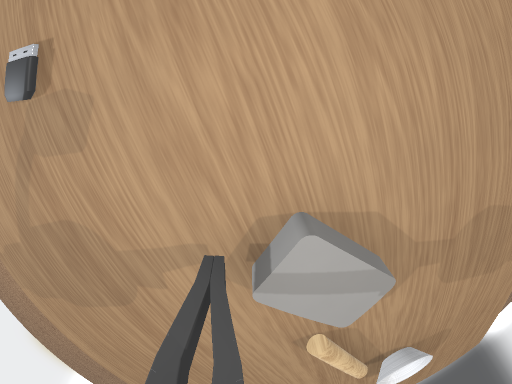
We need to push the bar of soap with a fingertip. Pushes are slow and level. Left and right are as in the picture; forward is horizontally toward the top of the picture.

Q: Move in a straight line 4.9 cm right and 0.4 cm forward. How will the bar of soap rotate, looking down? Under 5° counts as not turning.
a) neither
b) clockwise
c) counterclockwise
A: b

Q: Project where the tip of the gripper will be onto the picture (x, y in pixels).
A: [297, 258]

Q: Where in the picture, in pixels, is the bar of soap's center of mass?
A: [326, 278]

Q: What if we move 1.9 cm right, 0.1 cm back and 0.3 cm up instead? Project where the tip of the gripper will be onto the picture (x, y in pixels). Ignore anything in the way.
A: [247, 268]
